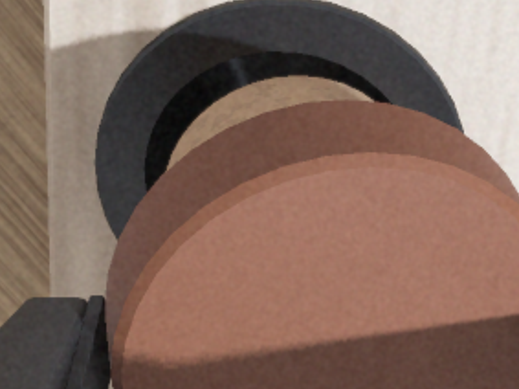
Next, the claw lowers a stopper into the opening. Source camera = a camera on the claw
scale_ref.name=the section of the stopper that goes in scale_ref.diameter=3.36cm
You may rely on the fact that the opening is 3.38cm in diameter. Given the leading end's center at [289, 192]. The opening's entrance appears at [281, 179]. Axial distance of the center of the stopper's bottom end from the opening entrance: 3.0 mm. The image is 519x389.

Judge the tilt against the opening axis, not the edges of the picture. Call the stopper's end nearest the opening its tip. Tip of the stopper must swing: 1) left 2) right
2

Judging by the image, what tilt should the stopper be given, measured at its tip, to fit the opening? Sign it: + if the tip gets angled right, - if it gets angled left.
11°

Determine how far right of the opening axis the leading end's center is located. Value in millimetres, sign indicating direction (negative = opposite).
1.0

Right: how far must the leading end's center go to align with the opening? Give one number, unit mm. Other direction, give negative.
-1.0

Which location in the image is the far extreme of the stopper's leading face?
[282, 298]

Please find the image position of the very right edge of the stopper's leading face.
[411, 189]

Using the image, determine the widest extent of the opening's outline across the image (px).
273

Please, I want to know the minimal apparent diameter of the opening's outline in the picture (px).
241

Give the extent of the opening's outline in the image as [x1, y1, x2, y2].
[145, 51, 418, 294]

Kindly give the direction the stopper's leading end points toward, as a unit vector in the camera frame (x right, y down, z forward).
[-0.19, -0.56, 0.81]

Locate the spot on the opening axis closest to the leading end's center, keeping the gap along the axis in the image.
[280, 191]

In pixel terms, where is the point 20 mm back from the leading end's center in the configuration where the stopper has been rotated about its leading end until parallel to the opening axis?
[284, 281]

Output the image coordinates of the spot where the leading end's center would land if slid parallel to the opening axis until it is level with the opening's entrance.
[289, 180]
